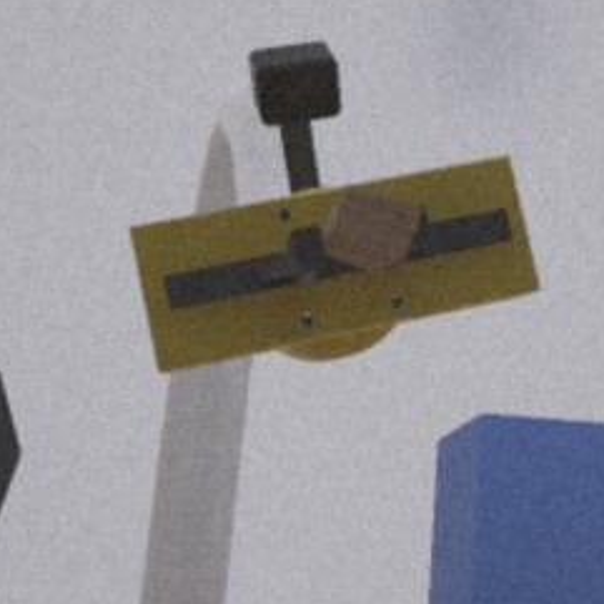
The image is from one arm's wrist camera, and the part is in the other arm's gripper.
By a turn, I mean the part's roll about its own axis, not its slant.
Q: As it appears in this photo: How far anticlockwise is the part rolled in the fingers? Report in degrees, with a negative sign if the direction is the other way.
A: -31

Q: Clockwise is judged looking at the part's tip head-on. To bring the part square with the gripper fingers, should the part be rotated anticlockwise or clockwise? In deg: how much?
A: anticlockwise, 31°

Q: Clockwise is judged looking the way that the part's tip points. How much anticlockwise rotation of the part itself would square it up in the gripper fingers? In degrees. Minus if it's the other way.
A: -31

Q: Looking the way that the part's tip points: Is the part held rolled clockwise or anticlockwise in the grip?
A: anticlockwise
